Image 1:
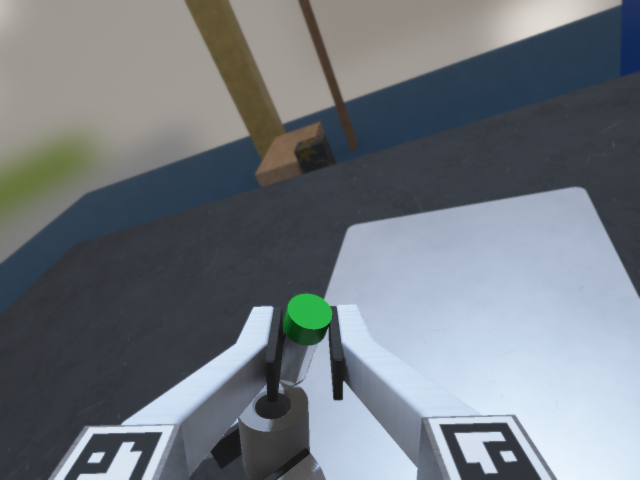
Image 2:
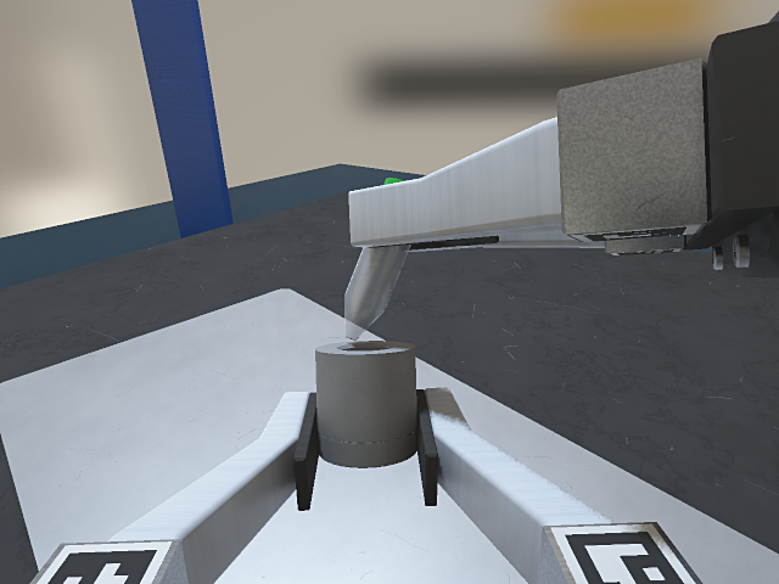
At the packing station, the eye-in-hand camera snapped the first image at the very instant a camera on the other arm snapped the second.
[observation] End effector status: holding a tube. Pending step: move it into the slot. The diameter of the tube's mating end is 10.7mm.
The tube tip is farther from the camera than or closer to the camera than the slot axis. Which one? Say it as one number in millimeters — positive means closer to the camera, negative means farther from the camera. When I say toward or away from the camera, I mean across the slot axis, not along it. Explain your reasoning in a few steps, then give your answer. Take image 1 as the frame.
Image 1: leading end at [285, 386], slot at [273, 403]
Image 2: leading end at [350, 338], slot at [365, 347]
Let g be the gap along the axis, d the offset away from image 1's camera, and s the offset to the right in image 1
s ≈ 4.6 mm
In image 1 it looks 5.0 mm out along the axis: 0.74 g + 0.67 d - 0.01 s = 5.0
In image 2 it looks -3.6 mm across the axis (right is positive): -0.9 d + 0.43 s = -3.6
Solving: g = 1.2 mm, d = 6.2 mm
Final answer: -6.2
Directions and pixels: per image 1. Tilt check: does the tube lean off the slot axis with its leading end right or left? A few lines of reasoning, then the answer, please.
Leading end at [285, 386]
30 mm back along its center line: [303, 331]
If it were straight, that would be at [281, 309]
The difference has a component of 18.8 px right
At about 3.28 px/mm, that's 18.8 / 3.28 = 5.7 mm
Its rear end leans asin(5.7 / 30) = 11° that way, so its leading end points left
Final answer: Left
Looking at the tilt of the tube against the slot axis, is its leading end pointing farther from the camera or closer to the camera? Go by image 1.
Farther
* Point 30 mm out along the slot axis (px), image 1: [267, 324]
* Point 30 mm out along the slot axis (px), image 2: [362, 217]
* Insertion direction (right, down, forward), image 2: [0.02, 1.00, 0.02]
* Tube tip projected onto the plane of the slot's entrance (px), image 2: [350, 343]
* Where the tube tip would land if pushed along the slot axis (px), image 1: [286, 389]
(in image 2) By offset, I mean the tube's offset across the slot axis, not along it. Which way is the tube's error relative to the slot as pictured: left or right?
Left
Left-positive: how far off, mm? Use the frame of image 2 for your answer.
3.5 mm
